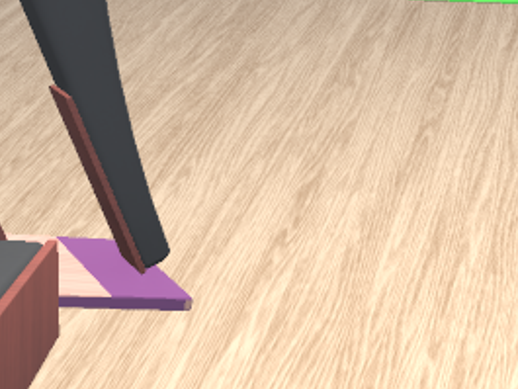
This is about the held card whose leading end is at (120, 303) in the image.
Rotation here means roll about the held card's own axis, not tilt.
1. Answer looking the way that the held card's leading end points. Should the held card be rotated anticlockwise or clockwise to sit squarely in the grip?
Clockwise
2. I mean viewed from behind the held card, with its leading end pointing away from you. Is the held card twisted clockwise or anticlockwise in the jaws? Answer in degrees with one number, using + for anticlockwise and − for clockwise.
32
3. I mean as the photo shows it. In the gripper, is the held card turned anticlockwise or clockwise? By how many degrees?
32° clockwise
